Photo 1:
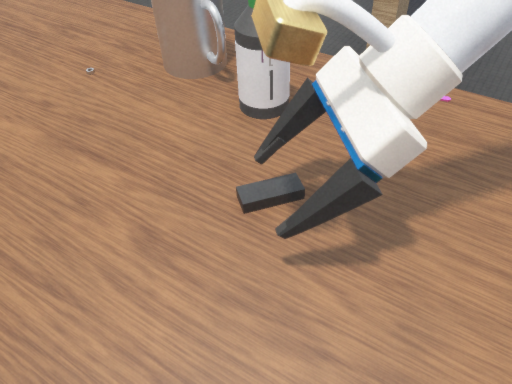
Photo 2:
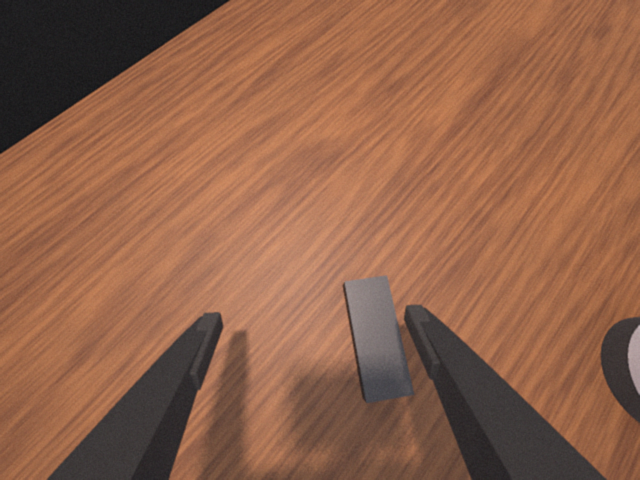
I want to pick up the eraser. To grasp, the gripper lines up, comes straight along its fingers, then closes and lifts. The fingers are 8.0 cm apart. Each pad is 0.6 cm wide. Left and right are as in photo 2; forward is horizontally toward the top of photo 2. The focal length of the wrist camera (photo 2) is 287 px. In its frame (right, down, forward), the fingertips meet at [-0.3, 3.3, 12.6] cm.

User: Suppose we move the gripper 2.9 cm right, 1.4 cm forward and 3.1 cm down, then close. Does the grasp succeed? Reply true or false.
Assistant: true
